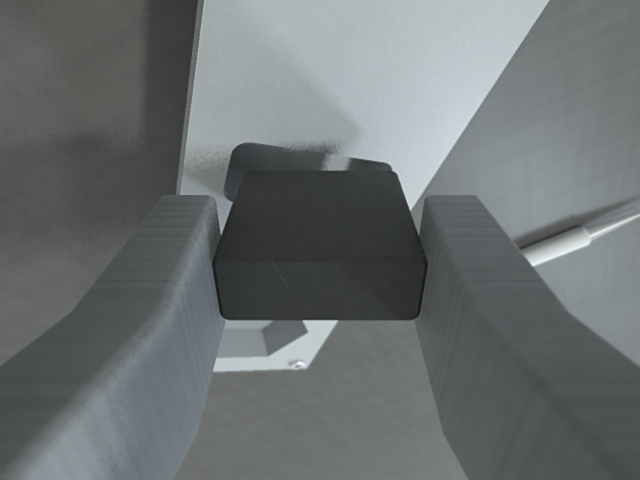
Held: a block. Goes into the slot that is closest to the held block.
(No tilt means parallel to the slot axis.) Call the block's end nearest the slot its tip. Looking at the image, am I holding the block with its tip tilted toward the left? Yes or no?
No

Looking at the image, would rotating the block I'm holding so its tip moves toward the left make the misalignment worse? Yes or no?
No

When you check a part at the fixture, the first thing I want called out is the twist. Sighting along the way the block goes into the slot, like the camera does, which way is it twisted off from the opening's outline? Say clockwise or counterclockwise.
counterclockwise

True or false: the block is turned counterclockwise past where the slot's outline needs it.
True

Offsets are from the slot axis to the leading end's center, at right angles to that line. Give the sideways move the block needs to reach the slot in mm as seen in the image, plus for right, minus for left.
-1.4 mm

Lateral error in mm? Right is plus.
1.4 mm

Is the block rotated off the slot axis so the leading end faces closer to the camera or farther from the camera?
Farther
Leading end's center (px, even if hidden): x=320, y=197
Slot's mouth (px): x=309, y=182
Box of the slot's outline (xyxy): [220, 139, 397, 216]
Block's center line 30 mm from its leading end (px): x=320, y=286
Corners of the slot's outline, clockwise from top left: x=234, y=139, x=397, y=164, x=368, y=216, x=220, y=201
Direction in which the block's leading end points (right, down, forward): [0.00, -0.55, 0.83]
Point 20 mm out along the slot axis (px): x=326, y=253
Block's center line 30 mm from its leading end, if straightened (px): x=350, y=318
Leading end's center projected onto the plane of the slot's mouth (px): x=316, y=183
